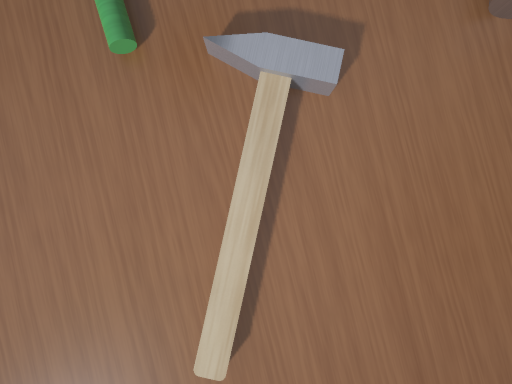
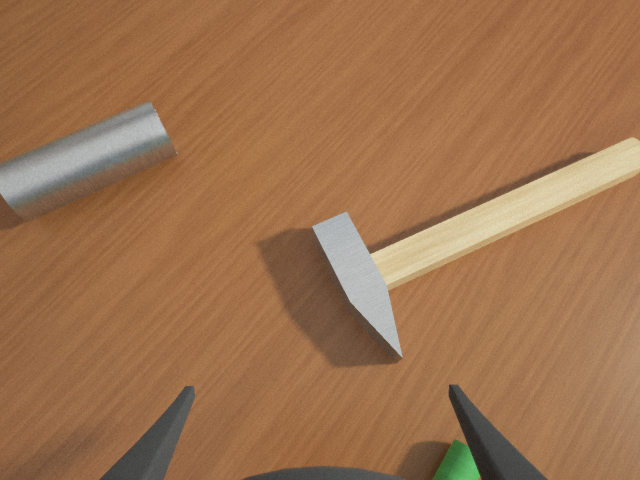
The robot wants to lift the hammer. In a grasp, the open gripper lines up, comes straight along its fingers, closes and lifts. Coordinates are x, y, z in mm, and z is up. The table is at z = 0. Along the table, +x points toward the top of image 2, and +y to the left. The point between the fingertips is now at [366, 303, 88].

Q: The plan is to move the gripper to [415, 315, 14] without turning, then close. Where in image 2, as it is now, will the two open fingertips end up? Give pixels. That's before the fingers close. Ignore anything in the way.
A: [220, 299] and [377, 298]

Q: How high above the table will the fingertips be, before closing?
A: 14 mm

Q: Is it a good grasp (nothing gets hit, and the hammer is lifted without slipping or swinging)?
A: No
